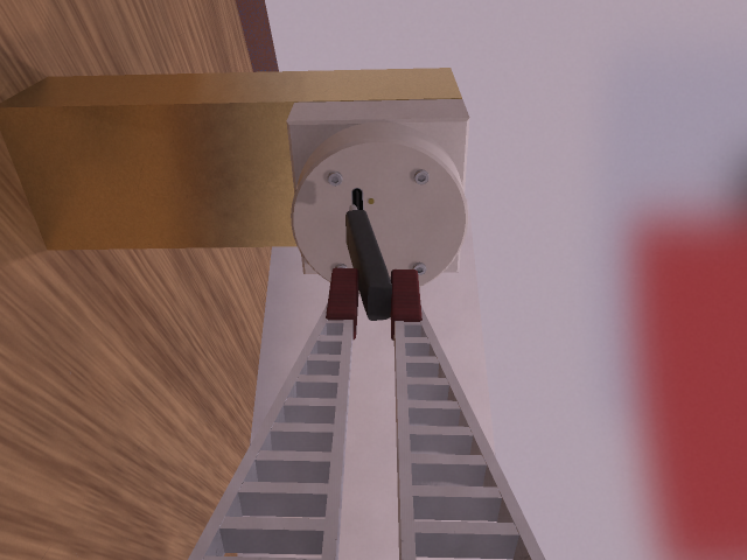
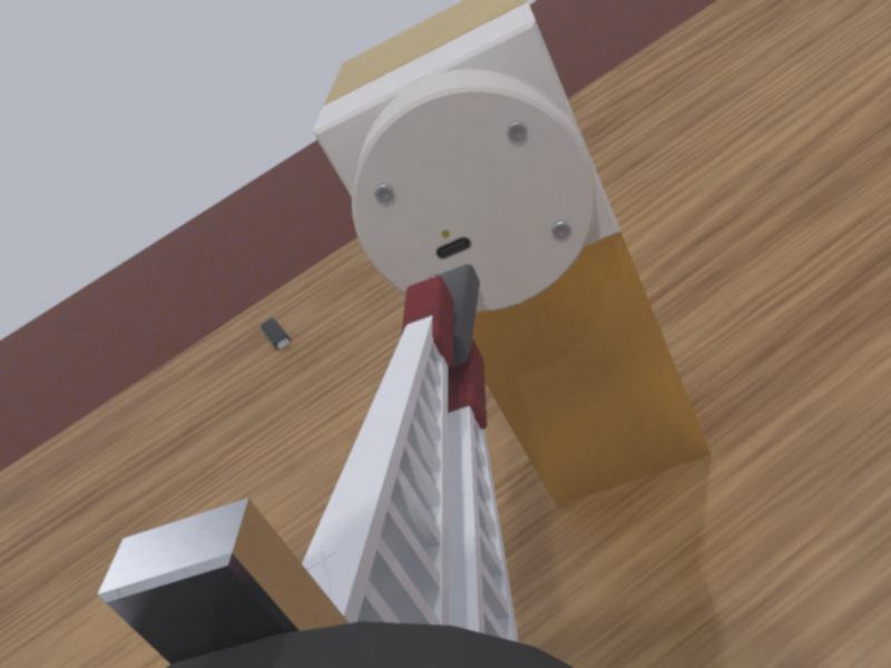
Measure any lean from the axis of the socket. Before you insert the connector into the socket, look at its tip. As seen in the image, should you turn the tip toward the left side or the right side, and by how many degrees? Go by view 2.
The left side, 5 degrees
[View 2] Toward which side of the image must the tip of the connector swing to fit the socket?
Left
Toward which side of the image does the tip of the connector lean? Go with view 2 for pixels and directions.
Right
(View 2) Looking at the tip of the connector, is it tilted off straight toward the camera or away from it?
Away
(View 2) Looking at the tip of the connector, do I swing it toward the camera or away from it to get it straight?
Toward
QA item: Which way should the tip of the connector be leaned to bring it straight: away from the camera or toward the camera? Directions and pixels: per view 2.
The tip should be leaned 10° toward the camera.
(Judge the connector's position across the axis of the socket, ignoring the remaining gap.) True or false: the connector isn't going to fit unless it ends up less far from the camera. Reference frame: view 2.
True
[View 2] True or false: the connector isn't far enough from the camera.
False
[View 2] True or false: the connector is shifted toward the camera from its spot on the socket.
False
